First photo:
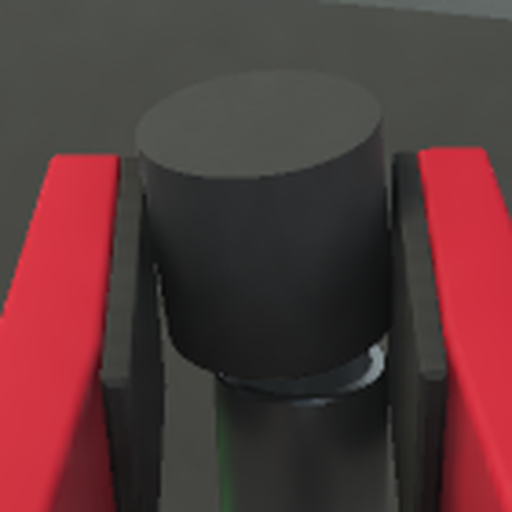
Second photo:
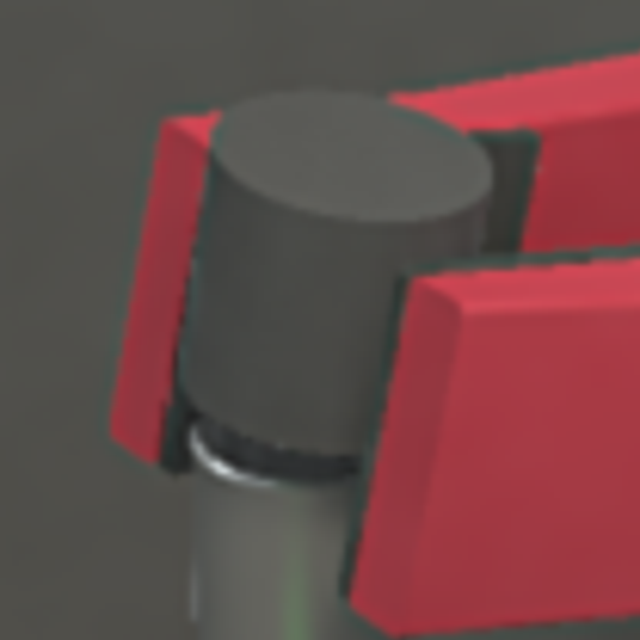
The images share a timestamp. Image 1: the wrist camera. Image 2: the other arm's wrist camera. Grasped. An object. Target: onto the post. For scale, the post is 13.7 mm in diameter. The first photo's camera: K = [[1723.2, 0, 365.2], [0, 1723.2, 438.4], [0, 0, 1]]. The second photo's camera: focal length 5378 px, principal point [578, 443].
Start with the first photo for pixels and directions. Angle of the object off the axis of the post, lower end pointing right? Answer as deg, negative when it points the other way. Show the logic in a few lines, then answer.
Lower end at [282, 319]
10 mm back along its center line: [268, 202]
If it were straight, that would be at [279, 196]
The difference has a component of 11.5 px left
At about 13.61 px/mm, that's 11.5 / 13.61 = 0.8 mm
Its rear end leans asin(0.8 / 10) = 5° that way, so its lower end points right
So: +5
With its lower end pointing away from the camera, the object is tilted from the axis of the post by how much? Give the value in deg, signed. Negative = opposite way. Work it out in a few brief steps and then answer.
If it were straight, the object would be seen about 65° from end-on
It's seen about 59° from end-on
Its rear end leans 65 - 59 = 6° closer to the camera, so its lower end points farther from the camera
So: +6
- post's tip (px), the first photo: [300, 360]
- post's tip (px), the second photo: [300, 432]
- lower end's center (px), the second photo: [315, 388]
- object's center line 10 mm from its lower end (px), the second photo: [337, 248]
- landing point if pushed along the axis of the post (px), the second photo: [315, 440]
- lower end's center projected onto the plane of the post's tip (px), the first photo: [283, 362]
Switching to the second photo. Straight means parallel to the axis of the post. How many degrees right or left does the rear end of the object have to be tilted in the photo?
8° left.
